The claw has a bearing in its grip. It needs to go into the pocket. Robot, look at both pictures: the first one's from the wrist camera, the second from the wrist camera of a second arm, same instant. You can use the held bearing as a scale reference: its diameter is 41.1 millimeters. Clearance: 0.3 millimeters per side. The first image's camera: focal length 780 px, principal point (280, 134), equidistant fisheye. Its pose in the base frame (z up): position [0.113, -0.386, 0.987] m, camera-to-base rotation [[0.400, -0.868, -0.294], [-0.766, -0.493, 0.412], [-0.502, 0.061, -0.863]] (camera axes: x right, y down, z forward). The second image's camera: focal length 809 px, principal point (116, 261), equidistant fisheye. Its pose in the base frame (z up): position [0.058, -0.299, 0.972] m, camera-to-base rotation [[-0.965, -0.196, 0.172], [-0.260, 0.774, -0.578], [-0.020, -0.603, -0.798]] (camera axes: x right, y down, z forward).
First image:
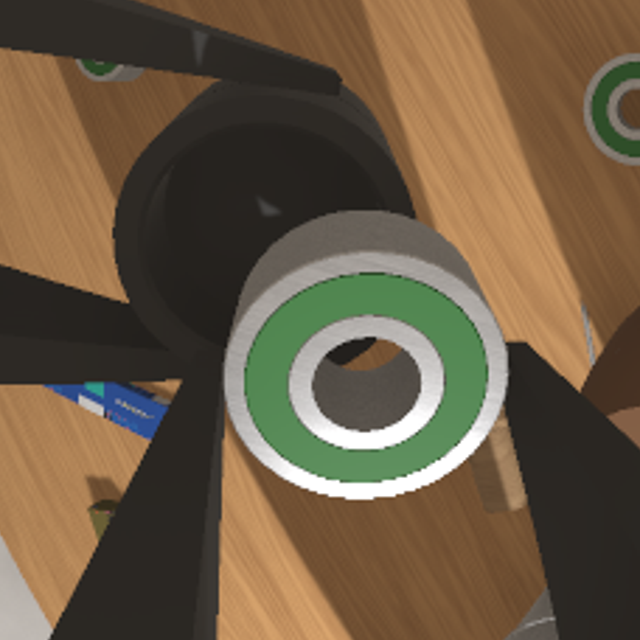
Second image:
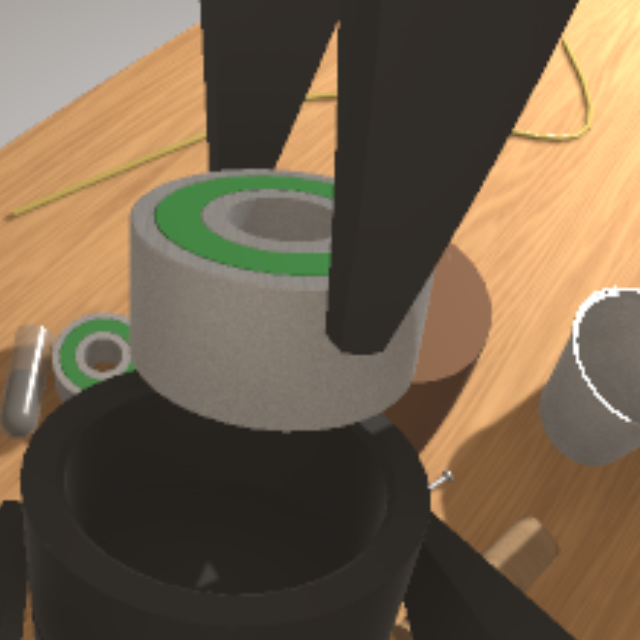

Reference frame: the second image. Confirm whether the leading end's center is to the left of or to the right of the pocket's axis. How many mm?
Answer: 4 mm right

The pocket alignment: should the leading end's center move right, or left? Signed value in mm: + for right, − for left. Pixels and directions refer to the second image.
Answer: -4

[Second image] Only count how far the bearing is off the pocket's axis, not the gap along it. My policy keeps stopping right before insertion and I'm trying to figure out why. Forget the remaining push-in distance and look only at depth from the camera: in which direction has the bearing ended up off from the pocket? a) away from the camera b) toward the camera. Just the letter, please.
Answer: a

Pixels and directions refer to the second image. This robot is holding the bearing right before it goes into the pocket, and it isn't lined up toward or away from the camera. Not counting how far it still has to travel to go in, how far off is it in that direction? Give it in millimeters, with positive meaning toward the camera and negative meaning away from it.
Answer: -19 mm

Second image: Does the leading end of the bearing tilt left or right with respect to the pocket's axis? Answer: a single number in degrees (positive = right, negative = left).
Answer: 0
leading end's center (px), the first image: (361, 329)
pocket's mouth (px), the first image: (263, 249)
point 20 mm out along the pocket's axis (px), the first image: (254, 295)
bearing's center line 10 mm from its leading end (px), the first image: (363, 356)
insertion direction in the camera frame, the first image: [0.04, -0.19, 0.98]
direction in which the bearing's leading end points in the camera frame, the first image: [0.05, -0.19, 0.98]
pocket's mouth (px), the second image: (227, 468)
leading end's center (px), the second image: (273, 344)
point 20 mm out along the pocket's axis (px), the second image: (241, 331)
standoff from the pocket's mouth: 8 mm
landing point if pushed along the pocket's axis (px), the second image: (267, 389)
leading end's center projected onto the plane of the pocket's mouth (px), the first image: (358, 310)
